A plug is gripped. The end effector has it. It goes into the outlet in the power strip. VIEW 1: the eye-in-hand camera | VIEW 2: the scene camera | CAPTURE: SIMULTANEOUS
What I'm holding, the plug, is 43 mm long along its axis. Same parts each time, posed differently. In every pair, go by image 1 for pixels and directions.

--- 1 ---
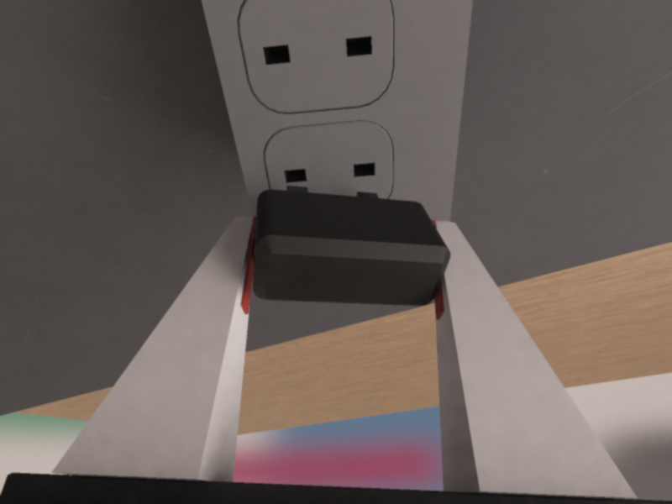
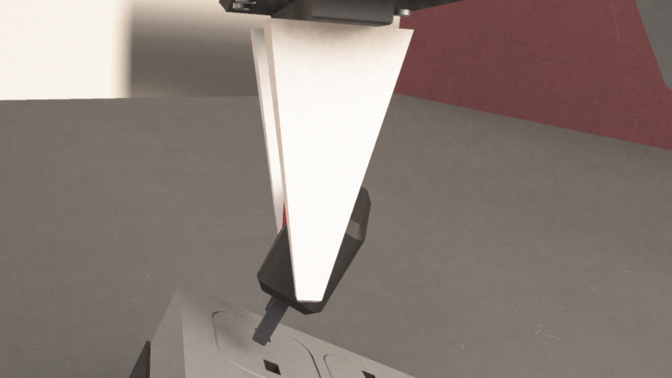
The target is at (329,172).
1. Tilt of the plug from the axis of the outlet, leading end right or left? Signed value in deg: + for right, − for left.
-6
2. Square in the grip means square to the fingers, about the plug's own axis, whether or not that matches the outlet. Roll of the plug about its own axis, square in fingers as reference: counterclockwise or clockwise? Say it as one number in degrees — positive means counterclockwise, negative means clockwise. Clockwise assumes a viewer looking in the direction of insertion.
-9
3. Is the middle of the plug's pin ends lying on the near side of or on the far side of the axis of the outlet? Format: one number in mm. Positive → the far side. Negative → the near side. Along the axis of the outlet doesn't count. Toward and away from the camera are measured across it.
4
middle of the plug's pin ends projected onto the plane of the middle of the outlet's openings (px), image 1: (331,183)
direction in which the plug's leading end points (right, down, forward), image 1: [-0.11, -0.59, 0.80]

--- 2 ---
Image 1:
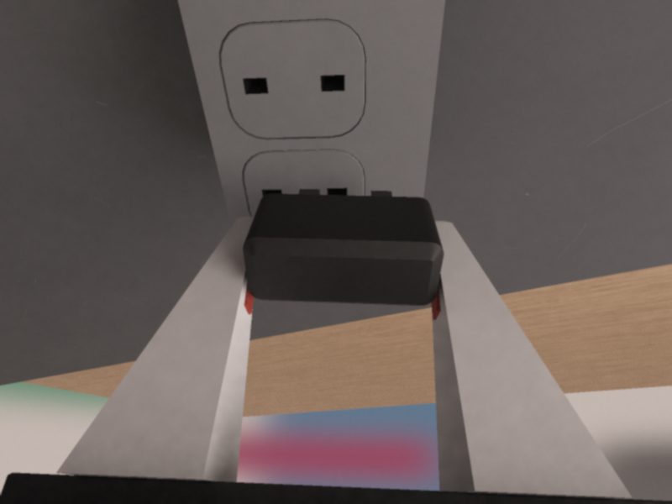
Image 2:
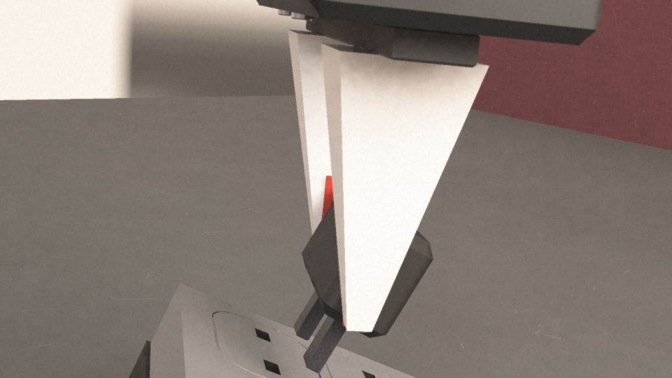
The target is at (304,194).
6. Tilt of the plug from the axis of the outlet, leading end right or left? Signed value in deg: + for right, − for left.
1
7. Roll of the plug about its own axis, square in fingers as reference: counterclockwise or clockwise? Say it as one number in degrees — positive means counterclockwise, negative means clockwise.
0
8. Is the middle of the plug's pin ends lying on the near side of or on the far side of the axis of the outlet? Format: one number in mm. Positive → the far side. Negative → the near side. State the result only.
-7
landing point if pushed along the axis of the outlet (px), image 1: (345,180)
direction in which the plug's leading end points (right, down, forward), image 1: [0.05, -0.58, 0.81]

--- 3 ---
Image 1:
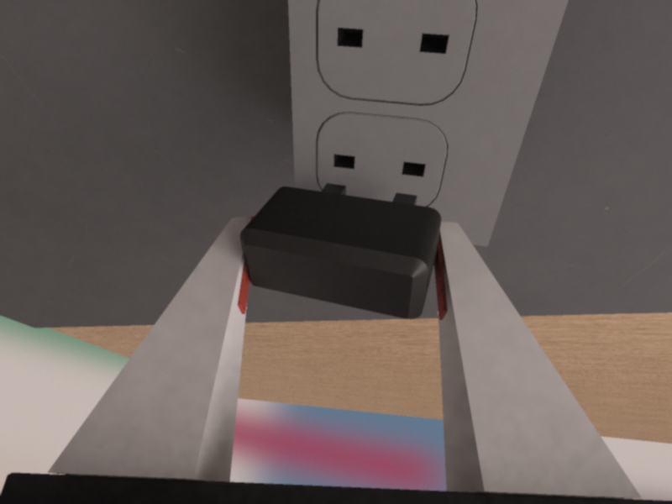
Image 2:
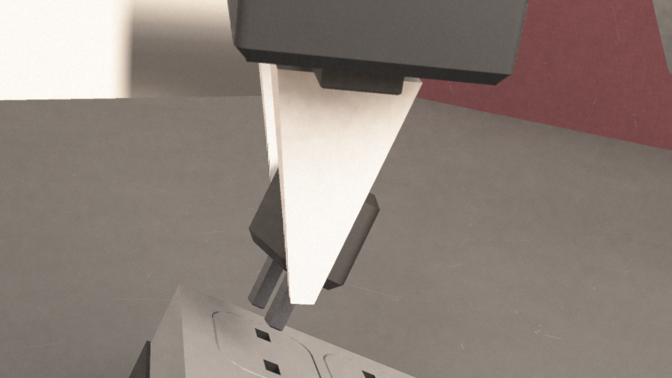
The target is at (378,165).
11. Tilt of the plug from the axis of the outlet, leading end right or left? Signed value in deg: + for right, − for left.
8
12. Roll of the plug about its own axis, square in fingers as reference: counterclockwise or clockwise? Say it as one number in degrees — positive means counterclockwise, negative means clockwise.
1
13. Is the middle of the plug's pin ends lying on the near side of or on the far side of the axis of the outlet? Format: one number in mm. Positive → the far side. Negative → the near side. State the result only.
5
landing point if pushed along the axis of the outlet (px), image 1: (374,179)
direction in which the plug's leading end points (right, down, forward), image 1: [0.33, -0.59, 0.74]

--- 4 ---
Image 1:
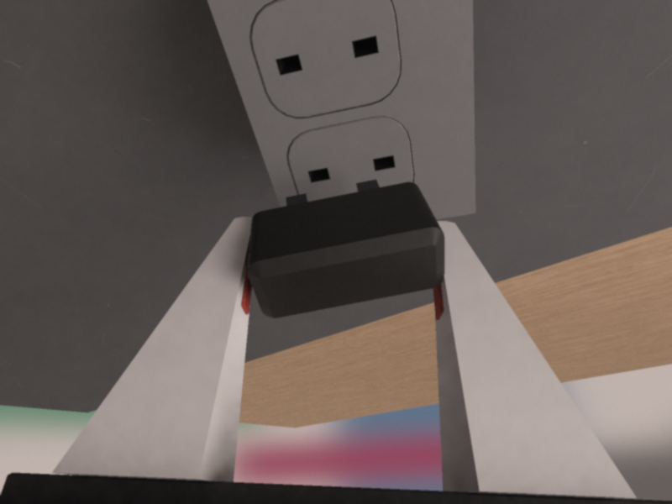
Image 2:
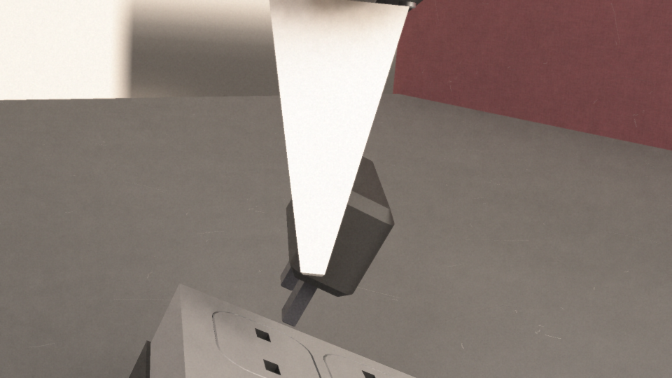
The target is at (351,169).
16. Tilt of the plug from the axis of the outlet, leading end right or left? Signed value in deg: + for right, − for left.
-8
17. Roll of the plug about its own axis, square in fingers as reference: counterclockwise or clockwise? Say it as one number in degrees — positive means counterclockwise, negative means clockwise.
10
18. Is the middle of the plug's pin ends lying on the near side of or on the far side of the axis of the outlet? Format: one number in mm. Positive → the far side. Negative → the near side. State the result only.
1
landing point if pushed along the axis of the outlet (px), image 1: (333,171)
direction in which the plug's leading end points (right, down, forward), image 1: [-0.09, -0.61, 0.79]
